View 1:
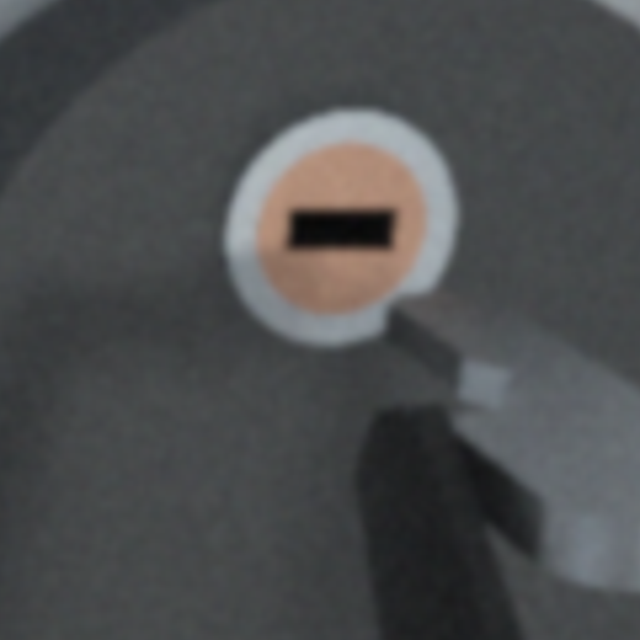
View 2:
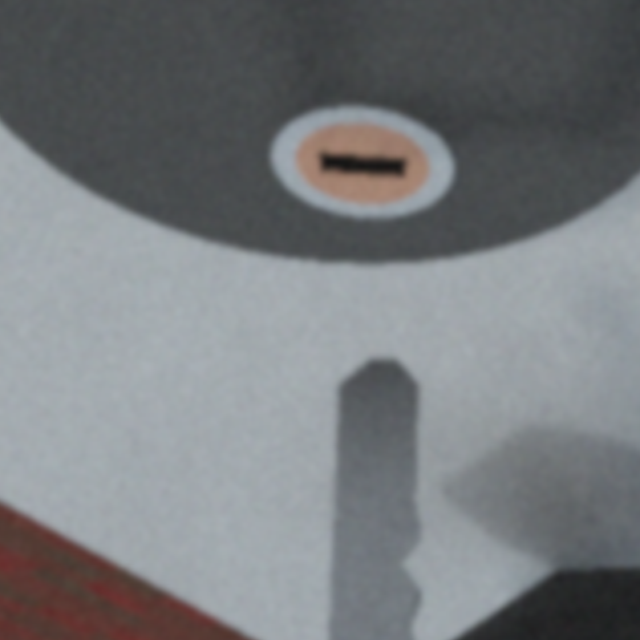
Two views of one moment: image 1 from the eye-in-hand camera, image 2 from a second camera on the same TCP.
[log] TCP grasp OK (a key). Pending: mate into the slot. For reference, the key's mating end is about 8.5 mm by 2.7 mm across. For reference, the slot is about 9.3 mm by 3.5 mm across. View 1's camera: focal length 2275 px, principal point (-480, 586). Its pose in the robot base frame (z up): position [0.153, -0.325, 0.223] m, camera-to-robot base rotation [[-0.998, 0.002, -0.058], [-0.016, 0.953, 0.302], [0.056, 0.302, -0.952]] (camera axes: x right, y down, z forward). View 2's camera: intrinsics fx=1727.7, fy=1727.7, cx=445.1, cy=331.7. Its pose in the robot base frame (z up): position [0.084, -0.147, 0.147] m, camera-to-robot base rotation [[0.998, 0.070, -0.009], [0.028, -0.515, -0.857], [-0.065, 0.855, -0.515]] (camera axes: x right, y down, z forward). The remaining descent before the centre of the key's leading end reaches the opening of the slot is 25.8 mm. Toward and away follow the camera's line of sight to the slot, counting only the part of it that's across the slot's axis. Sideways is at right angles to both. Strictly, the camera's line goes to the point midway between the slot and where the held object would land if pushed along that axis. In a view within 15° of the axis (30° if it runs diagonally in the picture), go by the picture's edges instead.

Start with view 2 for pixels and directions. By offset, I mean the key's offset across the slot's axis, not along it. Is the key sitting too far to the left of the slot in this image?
No
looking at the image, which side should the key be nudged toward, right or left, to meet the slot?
left
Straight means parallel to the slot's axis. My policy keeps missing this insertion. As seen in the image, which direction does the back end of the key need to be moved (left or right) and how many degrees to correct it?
Left, 3 degrees
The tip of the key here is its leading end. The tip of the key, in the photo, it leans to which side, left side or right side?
left
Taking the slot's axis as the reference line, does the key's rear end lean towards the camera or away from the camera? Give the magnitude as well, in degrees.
Towards, 4 deg
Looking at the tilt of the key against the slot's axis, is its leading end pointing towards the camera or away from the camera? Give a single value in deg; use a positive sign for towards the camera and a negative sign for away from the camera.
-4
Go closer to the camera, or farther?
Farther.
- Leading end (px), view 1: (419, 309)
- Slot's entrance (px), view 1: (341, 229)
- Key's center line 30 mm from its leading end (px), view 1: (596, 430)
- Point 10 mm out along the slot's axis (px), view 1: (391, 248)
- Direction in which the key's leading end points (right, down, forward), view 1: [0.01, -0.36, 0.93]
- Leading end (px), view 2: (383, 366)
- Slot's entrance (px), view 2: (362, 164)
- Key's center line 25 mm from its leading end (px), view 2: (378, 597)
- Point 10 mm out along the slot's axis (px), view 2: (354, 241)
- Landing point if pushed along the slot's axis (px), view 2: (404, 156)
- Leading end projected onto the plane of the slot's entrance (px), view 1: (286, 252)
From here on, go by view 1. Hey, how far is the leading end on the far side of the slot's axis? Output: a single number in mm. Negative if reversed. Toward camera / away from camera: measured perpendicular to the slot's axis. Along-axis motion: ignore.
-3.5
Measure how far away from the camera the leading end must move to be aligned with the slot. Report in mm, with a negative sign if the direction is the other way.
3.5
